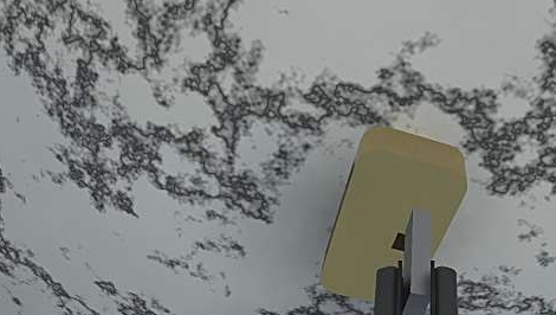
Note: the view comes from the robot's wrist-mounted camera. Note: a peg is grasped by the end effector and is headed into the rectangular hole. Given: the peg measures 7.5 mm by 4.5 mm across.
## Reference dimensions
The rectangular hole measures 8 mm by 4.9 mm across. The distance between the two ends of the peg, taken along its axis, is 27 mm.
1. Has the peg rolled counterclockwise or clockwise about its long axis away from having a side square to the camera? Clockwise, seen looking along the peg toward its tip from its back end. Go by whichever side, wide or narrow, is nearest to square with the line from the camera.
clockwise

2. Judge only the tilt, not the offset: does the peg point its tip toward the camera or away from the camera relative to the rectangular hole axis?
away

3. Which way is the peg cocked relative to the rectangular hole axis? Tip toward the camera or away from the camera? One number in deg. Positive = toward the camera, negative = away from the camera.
-3

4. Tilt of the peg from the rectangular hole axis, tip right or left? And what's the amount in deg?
0°

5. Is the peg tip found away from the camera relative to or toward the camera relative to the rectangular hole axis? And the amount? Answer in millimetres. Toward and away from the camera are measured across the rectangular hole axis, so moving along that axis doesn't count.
37 mm toward

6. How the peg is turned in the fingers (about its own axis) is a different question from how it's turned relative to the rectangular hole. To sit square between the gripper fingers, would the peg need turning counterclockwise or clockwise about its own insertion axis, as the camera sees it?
Counterclockwise

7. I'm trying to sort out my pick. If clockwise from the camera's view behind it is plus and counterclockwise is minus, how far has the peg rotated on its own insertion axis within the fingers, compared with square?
16°

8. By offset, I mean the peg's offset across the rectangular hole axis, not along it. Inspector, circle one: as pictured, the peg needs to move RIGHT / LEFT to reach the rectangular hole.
Left

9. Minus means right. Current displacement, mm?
-4 mm
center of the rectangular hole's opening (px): (401, 242)
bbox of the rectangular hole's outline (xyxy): [391, 232, 411, 251]
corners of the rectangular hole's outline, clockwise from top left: (397, 232), (411, 236), (404, 251), (391, 248)
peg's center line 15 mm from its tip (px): (417, 264)
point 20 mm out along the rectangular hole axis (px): (398, 286)
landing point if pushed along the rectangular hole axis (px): (419, 152)
